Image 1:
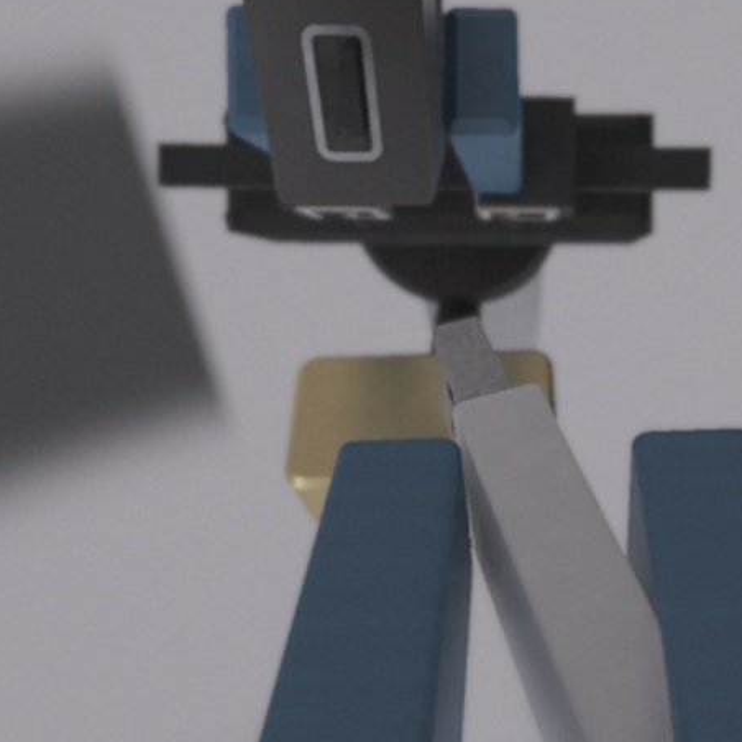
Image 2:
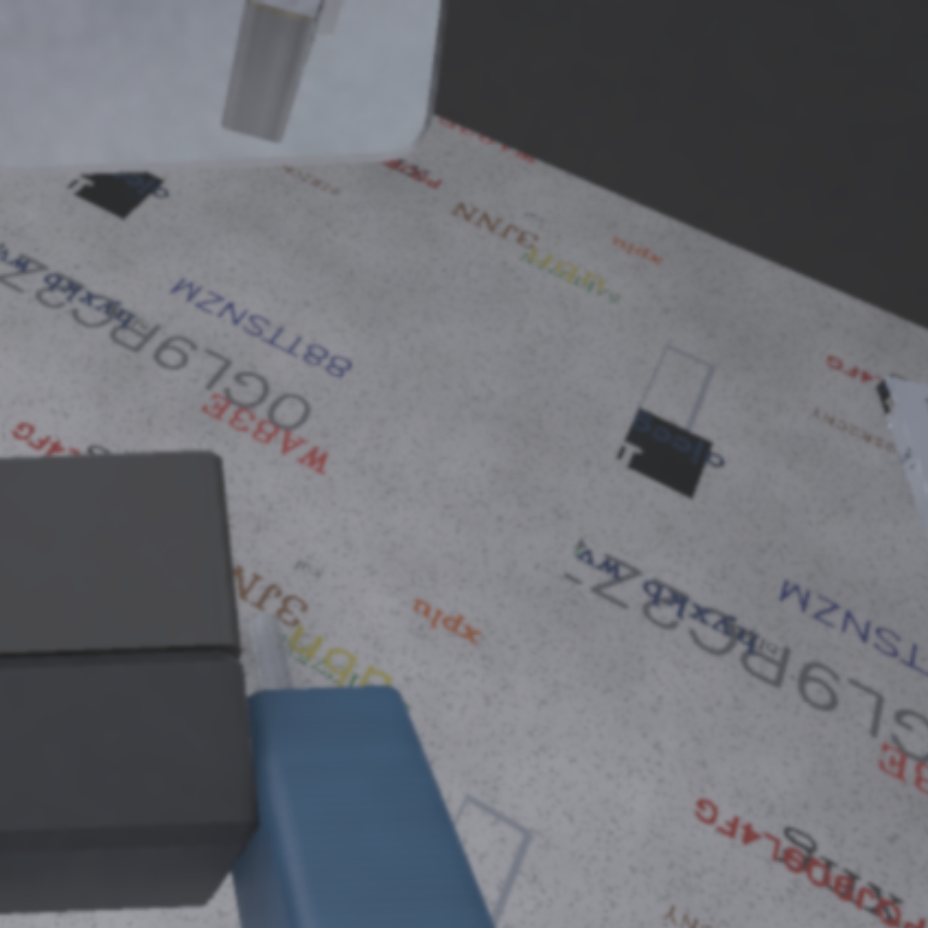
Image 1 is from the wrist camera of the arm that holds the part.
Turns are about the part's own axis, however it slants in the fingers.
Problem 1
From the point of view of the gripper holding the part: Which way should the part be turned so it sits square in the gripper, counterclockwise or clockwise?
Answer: counterclockwise
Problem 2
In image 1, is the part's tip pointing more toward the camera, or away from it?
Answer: away
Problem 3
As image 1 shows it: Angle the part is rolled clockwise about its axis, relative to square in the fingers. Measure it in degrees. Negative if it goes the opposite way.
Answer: 1.9
